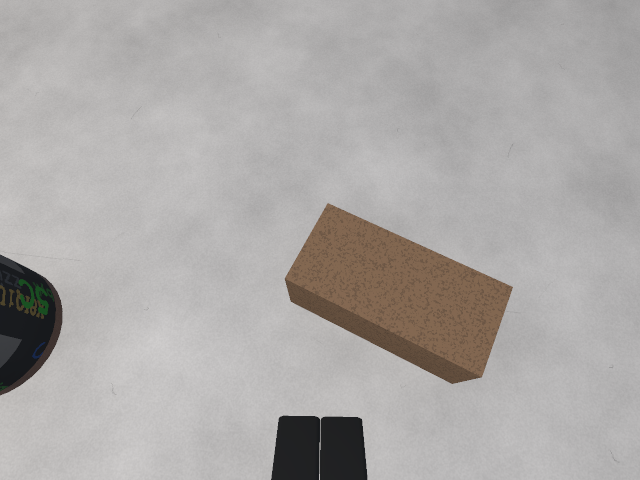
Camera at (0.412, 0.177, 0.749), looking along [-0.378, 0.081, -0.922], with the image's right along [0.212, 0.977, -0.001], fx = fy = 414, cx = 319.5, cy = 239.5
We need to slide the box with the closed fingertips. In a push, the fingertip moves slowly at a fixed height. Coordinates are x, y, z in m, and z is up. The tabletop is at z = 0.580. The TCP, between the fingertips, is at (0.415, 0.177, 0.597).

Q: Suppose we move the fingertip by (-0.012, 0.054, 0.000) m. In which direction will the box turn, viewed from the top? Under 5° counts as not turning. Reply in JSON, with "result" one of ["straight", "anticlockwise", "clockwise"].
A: {"result": "anticlockwise"}
